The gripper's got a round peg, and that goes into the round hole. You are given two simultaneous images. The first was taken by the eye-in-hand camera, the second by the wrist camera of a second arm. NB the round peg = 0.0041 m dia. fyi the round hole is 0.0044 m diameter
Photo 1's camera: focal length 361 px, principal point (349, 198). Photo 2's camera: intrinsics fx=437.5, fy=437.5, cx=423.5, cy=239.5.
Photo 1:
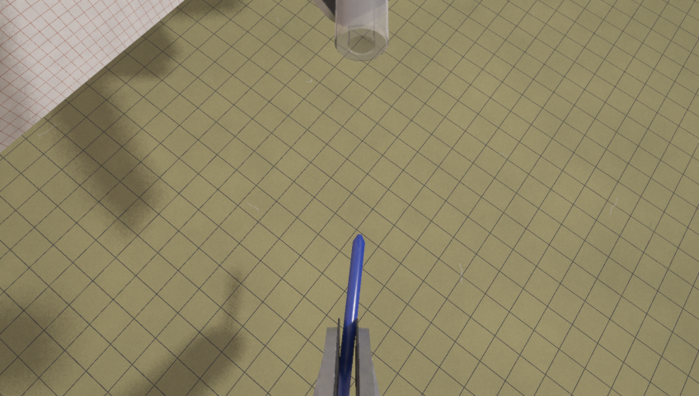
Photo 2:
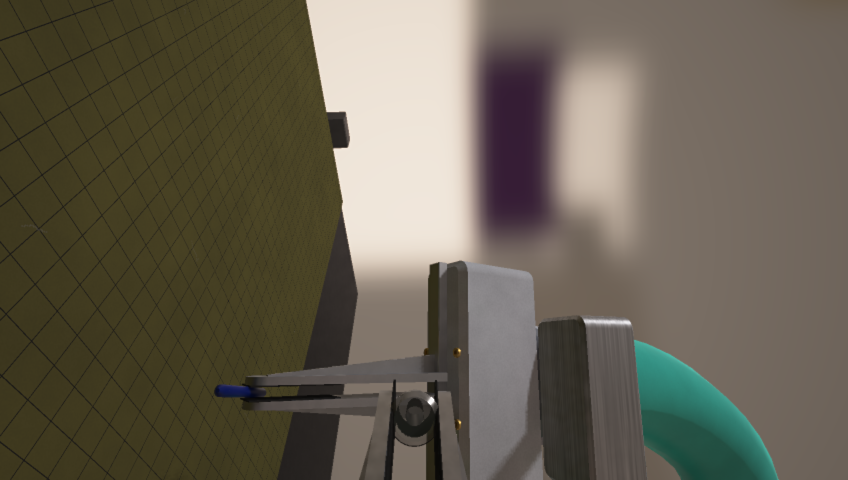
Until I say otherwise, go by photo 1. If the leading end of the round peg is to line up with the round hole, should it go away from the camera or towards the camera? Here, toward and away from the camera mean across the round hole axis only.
Towards
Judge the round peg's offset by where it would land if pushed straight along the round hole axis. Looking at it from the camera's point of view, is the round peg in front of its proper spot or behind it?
behind
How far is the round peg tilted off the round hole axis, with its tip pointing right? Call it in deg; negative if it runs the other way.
6
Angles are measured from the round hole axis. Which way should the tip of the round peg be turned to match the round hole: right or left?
Left
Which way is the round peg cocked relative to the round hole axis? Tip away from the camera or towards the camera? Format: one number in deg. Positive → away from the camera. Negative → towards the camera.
-2
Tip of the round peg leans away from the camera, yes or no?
No
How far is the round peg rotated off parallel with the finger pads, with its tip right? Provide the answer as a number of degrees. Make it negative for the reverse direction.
5
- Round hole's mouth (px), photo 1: (361, 45)
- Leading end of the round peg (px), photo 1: (359, 234)
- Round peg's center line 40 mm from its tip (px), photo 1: (345, 365)
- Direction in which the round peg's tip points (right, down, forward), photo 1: [0.11, -0.97, 0.22]
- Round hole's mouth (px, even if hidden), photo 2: (414, 406)
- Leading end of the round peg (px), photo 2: (217, 390)
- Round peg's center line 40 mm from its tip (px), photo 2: (254, 392)
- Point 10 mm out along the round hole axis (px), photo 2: (415, 402)
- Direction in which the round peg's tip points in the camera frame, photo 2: [0.05, -0.34, -0.94]
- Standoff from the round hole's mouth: 21 mm
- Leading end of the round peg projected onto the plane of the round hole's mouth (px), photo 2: (184, 396)
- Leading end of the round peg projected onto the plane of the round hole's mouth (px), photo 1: (360, 172)
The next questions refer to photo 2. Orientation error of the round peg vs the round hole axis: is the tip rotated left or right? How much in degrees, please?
Right, 2 degrees
